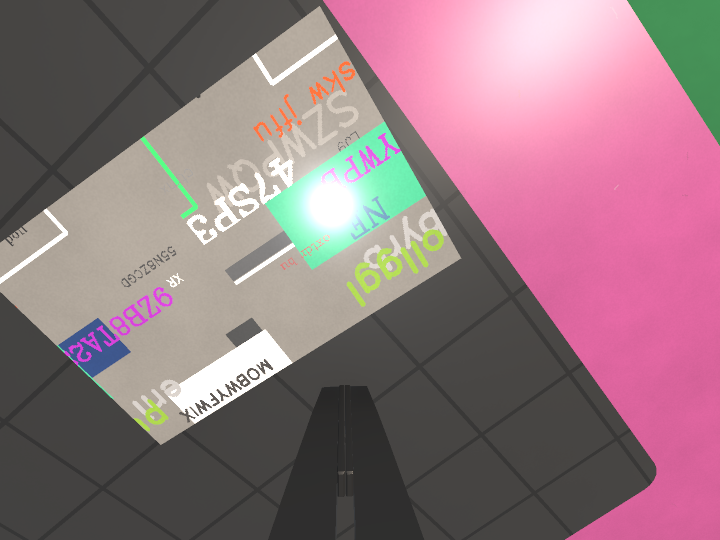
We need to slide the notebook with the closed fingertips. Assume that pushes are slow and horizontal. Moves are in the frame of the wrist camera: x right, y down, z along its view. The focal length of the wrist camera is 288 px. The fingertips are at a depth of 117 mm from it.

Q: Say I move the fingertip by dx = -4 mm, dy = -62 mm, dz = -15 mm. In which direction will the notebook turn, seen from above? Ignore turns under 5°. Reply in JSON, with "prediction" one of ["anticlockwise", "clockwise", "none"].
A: {"prediction": "anticlockwise"}

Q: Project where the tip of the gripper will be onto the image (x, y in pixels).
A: (330, 238)

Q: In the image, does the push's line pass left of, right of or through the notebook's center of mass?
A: Right of it
